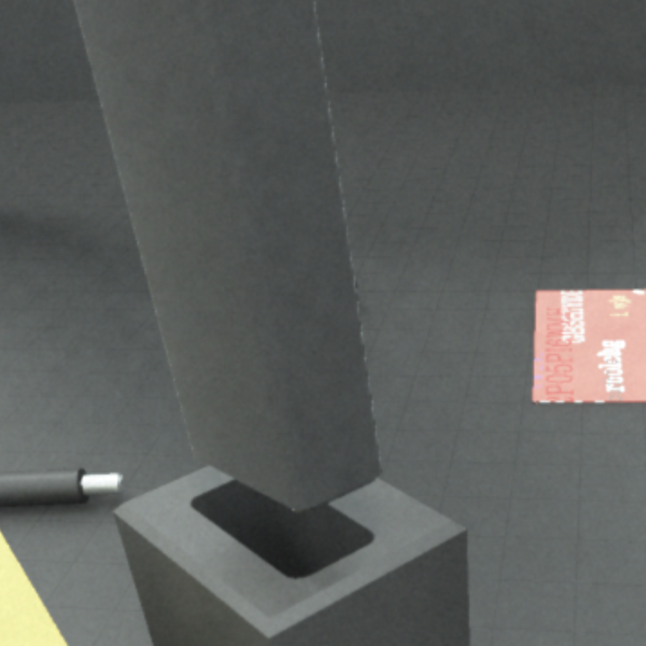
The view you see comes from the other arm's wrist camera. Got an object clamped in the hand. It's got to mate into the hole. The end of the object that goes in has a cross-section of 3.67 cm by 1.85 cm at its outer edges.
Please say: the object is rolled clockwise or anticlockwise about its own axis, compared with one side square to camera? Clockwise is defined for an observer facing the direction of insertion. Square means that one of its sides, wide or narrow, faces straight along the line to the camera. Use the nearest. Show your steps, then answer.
Across its bottom, its midline runs from (248, 486) to (320, 454)
Square to the camera, that would run from (242, 478) to (328, 461)
So it's rolled about 29° anticlockwise
So: anticlockwise
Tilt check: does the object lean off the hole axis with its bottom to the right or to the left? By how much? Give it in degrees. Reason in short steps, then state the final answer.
Bottom at (285, 469)
50 mm back along its center line: (222, 163)
If it were straight, that would be at (236, 168)
The difference has a component of 13.5 px to the left
At about 6.87 px/mm, that's 13.5 / 6.87 = 2.0 mm
Its upper end leans asin(2.0 / 50) = 2° that way, so its bottom points to the right
So: 2° right
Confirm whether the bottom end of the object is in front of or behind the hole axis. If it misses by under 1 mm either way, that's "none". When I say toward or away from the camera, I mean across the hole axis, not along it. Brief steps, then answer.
Bottom at (285, 469), hole at (279, 519)
Gap along the axis ≈ 13.3 mm
Pushed straight in, it lands at (295, 532)
Its miss has a component of 15.2 px toward the viewer
Scale that way ≈ 2.91 px/mm
Offset = 15.2 / 2.91 = 5.2 mm
So: in front
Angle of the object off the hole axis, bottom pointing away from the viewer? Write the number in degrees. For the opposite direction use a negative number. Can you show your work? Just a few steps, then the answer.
Bottom at (285, 469)
50 mm back along its center line: (222, 163)
If it were straight, that would be at (236, 168)
The difference has a component of 8.8 px away from the viewer
At about 1.84 px/mm, that's 8.8 / 1.84 = 4.8 mm
Its upper end leans asin(4.8 / 50) = 6° that way, so its bottom points toward the viewer
So: -6
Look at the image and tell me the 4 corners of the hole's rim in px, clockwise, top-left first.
(183, 501), (266, 464), (382, 537), (295, 583)
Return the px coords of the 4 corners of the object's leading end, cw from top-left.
(200, 460), (270, 431), (378, 479), (303, 514)
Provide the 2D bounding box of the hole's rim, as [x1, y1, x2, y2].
[183, 464, 382, 583]
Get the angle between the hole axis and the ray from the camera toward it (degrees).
58
